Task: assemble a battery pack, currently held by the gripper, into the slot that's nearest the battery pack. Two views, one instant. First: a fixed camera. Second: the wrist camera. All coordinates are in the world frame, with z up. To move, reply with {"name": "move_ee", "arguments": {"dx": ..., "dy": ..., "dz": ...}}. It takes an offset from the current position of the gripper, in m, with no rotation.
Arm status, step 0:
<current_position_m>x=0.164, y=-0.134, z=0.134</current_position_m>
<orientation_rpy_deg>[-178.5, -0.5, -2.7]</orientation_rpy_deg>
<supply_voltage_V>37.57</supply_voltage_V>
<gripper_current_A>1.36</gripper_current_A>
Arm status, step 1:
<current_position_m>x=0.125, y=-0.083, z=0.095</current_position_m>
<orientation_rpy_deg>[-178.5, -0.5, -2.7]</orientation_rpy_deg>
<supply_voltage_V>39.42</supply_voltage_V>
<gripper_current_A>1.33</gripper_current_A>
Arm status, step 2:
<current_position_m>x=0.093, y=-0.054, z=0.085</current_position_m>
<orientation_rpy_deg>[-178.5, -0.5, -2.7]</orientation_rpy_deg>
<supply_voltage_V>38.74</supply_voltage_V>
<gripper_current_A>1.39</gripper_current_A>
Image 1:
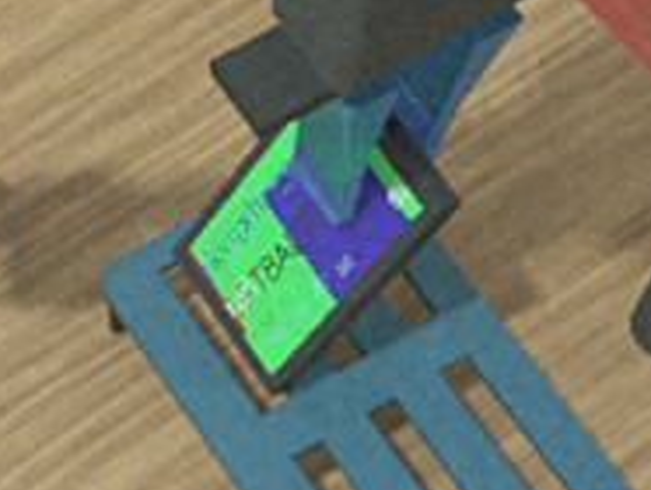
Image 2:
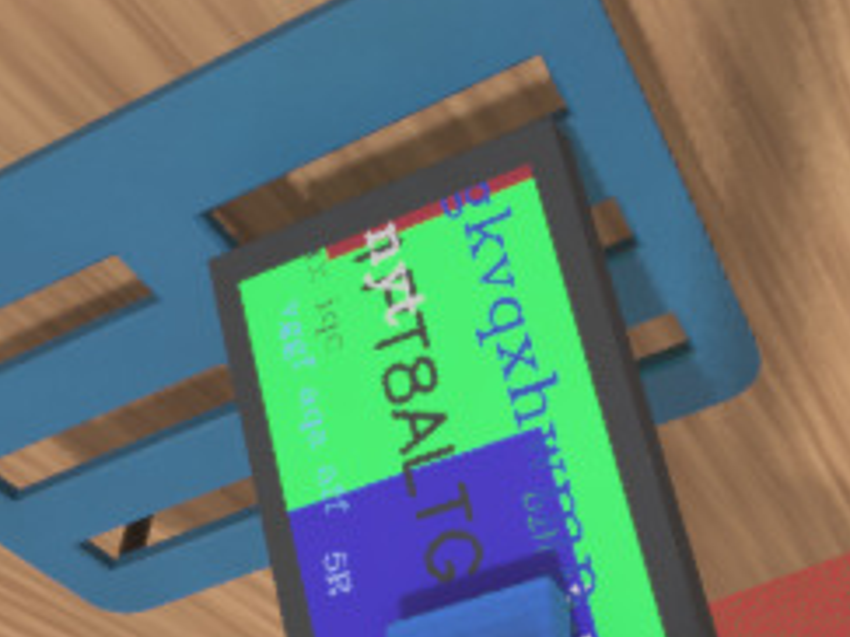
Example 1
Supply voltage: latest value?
38.74 V
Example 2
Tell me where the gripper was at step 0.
x=0.164, y=-0.134, z=0.134
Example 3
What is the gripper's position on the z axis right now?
0.085 m
